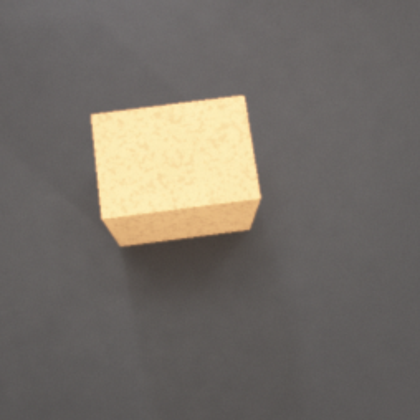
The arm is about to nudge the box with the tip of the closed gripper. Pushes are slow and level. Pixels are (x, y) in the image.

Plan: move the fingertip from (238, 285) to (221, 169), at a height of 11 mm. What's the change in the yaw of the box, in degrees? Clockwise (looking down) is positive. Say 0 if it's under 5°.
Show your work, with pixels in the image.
In the image, it goes mostly up.
The center of mass is at (177, 177). Projected to the push's height, it's at (178, 188).
The push's line passes right of the center of mass.
Pushing up, right of the center of mass, turns it counterclockwise.
Answer: -43
